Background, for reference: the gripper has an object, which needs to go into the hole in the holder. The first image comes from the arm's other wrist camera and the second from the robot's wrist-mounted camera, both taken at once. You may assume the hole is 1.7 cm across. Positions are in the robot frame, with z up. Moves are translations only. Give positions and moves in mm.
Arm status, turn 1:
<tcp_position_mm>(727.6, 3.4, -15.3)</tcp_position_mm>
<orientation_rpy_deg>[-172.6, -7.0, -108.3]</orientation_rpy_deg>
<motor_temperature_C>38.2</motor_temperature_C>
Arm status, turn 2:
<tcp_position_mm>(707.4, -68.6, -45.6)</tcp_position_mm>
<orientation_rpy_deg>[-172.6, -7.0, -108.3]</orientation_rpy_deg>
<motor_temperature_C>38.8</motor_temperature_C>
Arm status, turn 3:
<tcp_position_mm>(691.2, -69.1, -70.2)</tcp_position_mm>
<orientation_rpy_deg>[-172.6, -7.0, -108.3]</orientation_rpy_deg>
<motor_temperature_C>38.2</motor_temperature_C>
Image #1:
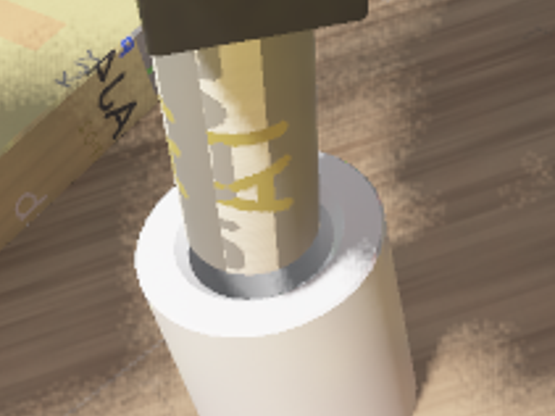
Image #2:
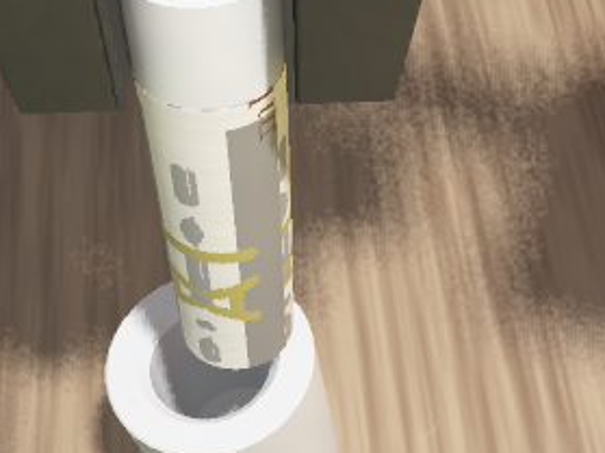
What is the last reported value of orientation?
[-172.6, -7.0, -108.3]

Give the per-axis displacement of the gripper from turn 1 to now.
(-36.4, -72.5, -54.9)

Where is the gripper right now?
(691.2, -69.1, -70.2)

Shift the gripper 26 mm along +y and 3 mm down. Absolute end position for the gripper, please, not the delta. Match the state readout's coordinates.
(691.2, -43.1, -73.2)

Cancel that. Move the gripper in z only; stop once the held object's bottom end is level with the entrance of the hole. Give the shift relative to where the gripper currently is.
(0.0, 0.0, -7.6)
